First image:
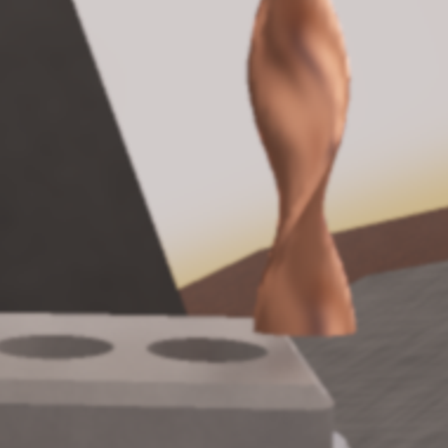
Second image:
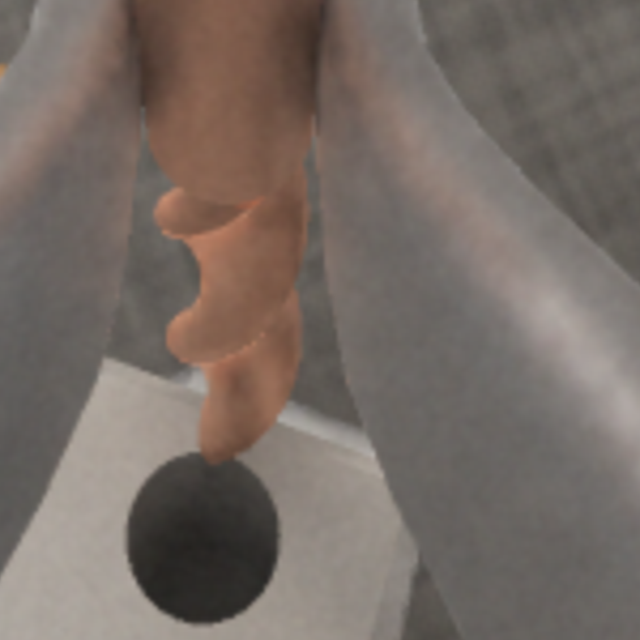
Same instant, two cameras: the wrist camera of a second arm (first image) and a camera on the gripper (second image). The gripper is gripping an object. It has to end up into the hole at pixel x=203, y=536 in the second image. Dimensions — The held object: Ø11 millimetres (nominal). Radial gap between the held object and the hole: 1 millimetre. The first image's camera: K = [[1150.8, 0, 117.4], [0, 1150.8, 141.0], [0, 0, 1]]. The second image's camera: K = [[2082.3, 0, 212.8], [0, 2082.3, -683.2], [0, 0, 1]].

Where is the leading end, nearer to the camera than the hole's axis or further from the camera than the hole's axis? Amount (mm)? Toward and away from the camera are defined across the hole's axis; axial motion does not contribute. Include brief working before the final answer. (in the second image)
The second image: leading end at (235, 399), hole at (203, 536)
The first image: leading end at (304, 331), hole at (206, 349)
Let g be the gap along the axis, d the offset away from the second image's camera, and s the offset to the right in the second image
s ≈ 3.1 mm
In the second image it looks 10.1 mm out along the axis: 0.26 g + 0.96 d - 0.03 s = 10.1
In the first image it looks 2.3 mm out along the axis: 0.98 g + 0.09 d - 0.18 s = 2.3
Solving: g = 2.0 mm, d = 10.1 mm
=> further, 10.1 mm
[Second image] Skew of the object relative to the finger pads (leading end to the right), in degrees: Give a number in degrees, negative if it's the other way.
0
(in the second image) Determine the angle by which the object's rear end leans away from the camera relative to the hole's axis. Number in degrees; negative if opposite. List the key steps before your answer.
If it were straight, the object would be seen about 18° from end-on
It's seen about 15° from end-on
Its rear end leans 18 - 15 = 3° nearer to the camera, so its leading end points further from the camera
=> -3
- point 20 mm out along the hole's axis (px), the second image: (199, 458)
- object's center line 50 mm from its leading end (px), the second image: (231, 187)
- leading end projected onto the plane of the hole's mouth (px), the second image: (235, 406)
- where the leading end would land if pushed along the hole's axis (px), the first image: (303, 350)
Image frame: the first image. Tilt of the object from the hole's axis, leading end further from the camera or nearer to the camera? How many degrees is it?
further, 1°
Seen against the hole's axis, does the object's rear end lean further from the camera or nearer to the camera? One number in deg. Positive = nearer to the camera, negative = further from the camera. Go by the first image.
+1
